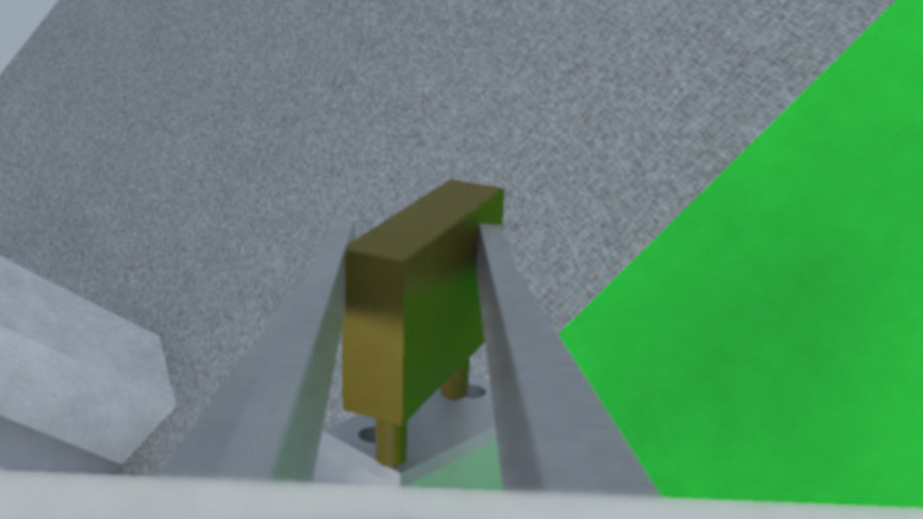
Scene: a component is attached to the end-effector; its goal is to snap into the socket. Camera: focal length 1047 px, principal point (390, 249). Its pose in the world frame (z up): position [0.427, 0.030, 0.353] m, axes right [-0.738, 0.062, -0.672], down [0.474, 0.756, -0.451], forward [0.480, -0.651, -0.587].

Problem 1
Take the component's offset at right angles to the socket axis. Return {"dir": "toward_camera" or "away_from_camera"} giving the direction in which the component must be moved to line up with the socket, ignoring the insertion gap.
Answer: {"dir": "away_from_camera"}
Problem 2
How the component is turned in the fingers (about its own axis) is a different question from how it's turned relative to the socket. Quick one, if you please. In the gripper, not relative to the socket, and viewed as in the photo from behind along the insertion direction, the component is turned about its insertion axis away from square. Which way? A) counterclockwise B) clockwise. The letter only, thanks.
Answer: B
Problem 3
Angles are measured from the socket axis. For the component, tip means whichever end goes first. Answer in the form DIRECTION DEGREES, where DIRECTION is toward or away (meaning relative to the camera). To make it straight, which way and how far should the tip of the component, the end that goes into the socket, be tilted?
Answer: toward 3
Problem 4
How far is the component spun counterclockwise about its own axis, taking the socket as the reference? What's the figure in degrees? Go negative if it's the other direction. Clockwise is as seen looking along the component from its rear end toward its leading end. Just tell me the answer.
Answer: 18
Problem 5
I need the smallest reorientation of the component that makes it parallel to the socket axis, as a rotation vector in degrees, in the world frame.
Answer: [2, -1, 2]
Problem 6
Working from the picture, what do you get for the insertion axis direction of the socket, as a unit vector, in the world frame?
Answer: [0.62, 0.51, -0.60]
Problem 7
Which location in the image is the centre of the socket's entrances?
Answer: (424, 412)
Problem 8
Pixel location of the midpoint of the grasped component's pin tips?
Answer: (424, 425)
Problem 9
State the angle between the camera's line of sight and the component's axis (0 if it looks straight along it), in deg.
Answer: 59
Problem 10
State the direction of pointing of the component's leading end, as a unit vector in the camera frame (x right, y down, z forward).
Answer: [-0.01, 0.93, 0.37]
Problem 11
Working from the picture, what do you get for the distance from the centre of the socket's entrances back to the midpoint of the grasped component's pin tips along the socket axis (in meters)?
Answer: 0.001
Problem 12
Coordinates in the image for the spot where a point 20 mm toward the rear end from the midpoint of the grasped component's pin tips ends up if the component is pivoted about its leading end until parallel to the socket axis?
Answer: (427, 334)
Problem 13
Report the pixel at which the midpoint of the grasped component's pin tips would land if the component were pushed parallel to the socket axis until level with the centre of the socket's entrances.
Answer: (424, 429)
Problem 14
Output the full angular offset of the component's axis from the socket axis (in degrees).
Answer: 3
